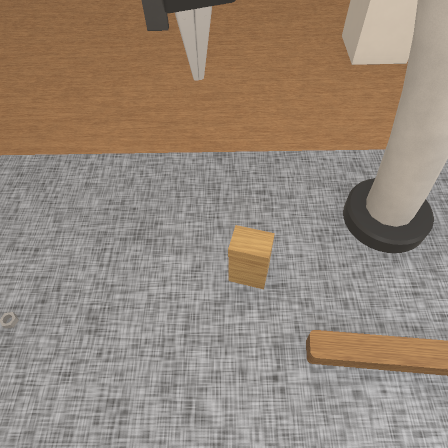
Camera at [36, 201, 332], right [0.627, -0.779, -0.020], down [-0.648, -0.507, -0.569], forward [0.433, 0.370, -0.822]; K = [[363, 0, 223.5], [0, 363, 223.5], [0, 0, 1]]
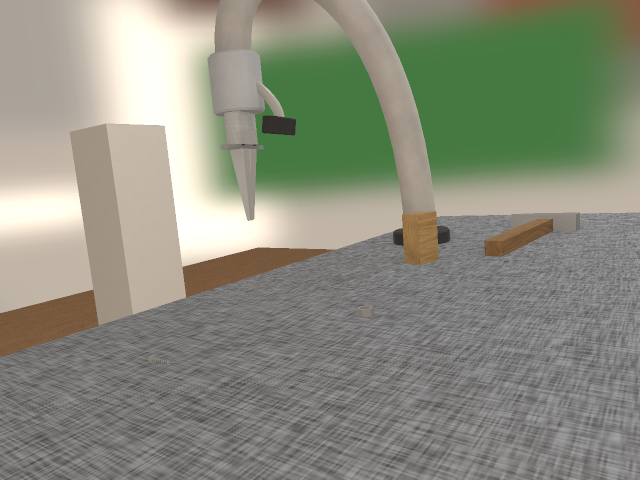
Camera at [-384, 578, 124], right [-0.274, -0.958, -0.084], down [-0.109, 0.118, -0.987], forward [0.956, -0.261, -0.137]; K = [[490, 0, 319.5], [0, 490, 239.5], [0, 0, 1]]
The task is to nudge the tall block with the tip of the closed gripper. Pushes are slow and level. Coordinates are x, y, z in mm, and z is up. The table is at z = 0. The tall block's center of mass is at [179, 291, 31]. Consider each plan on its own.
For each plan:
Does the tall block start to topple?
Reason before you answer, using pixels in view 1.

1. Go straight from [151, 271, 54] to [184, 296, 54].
Center of mass: [250, 258]
Path: [251, 281] to [251, 239]
The push is 54 mm up, and the edge of the base is 14 mm past the center of mass.
Tipping takes table friction over about 0.3, and most tables have more.
Answer: Yes

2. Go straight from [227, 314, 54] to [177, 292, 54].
Center of mass: [250, 258]
Path: [262, 200] to [249, 247]
The push is 54 mm up, and the edge of the base is 13 mm past the center of mass.
Tipping takes table friction over about 0.2, and most tables have more.
Answer: Yes
